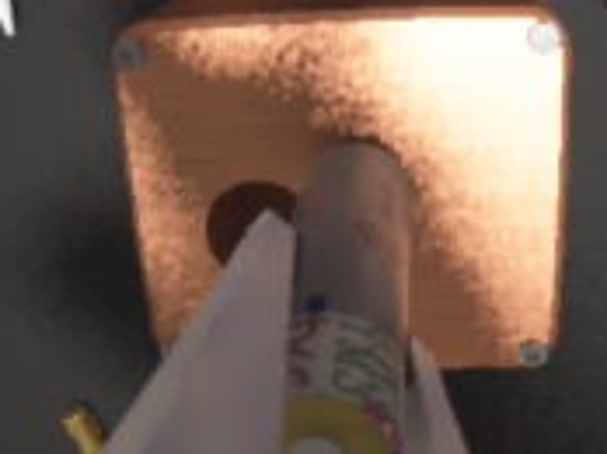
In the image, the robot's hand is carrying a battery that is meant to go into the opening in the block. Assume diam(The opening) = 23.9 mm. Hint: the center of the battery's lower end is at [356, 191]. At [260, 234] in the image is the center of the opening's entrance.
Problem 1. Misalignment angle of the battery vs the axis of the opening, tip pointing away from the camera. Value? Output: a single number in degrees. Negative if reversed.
-5
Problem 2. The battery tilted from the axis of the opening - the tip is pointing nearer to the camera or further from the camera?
Nearer
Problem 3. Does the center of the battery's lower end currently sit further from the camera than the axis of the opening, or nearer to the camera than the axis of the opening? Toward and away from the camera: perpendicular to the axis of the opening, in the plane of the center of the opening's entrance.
Nearer
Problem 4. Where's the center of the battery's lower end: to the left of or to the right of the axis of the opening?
Right
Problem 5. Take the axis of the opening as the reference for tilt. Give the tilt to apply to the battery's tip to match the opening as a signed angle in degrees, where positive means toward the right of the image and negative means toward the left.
+2°
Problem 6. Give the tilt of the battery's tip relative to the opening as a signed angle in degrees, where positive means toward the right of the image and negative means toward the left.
-2°
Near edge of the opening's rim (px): [276, 183]
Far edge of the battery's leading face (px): [340, 236]
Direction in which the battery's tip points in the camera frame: [0.11, -0.51, 0.85]
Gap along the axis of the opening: 7.8 mm
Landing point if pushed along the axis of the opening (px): [359, 177]
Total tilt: 6°
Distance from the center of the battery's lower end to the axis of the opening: 24.4 mm
